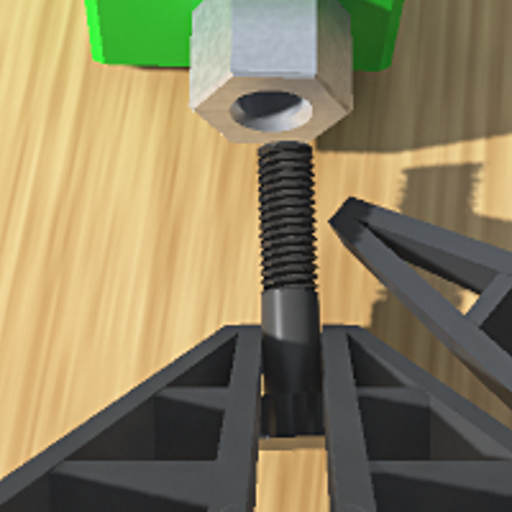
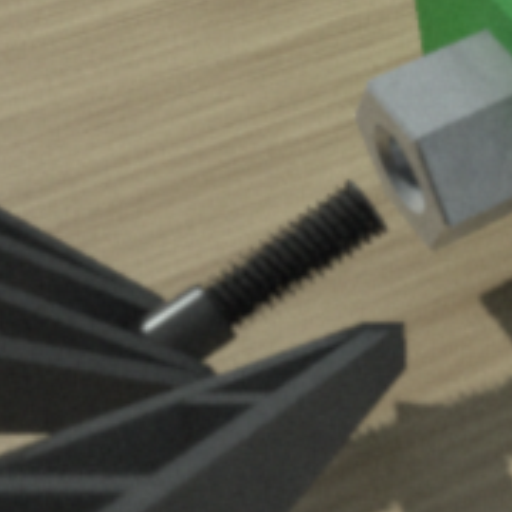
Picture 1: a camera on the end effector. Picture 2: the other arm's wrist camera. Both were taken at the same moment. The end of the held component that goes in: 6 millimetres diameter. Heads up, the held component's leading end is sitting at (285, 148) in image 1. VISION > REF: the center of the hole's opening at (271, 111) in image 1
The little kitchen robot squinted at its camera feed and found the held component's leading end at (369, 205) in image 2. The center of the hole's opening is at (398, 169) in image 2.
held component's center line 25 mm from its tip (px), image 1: (293, 393)
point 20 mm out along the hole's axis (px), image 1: (269, 291)
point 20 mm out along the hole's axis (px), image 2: (178, 271)
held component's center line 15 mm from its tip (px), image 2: (217, 309)
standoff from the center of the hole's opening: 3.8 mm
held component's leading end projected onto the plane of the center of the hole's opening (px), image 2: (408, 187)
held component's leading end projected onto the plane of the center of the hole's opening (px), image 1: (285, 116)
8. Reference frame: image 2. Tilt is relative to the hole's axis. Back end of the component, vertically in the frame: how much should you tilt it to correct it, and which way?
10°, up
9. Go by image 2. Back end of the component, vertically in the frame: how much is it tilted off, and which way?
10°, down
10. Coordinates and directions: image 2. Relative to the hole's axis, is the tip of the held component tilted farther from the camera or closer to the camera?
closer
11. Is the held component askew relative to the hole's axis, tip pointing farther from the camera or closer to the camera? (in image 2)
closer
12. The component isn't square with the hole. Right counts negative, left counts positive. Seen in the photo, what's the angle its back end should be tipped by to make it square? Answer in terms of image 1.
2°
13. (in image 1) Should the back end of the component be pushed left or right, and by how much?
Left, 2°
